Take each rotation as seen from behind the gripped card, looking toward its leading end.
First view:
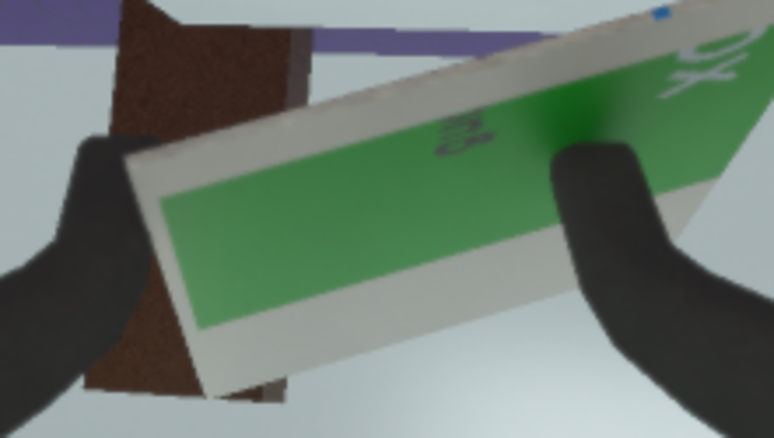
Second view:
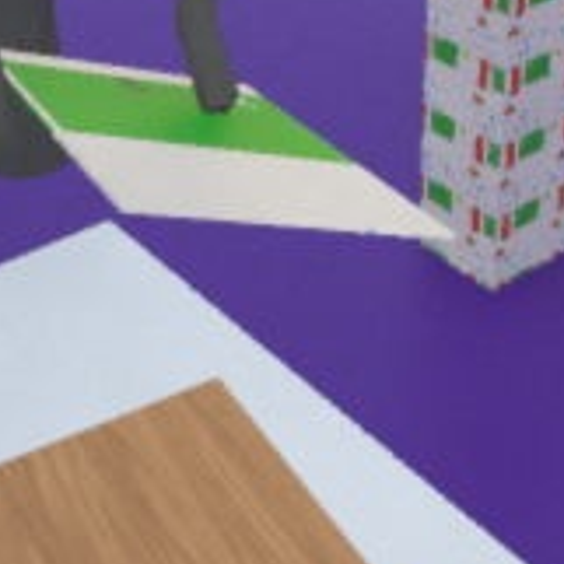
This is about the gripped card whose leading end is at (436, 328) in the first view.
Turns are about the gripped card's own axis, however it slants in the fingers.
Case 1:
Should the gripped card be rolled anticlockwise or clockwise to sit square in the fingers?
clockwise

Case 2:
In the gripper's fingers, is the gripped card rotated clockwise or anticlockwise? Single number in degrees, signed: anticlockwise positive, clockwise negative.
17
